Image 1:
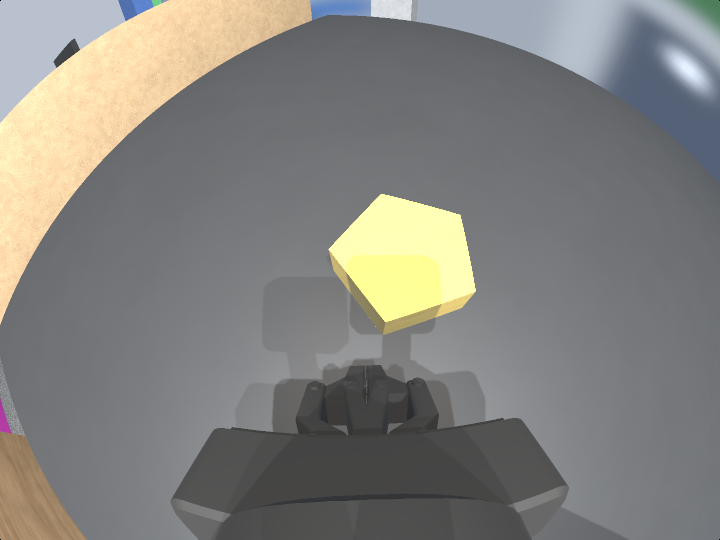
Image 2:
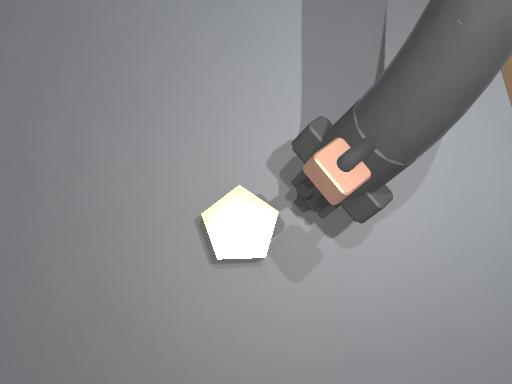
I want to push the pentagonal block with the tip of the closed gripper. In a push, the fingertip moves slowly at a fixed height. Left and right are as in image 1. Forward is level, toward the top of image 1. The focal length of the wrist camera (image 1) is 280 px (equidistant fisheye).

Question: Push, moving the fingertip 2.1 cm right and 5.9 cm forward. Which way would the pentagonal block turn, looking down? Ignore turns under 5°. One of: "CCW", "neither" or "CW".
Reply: neither
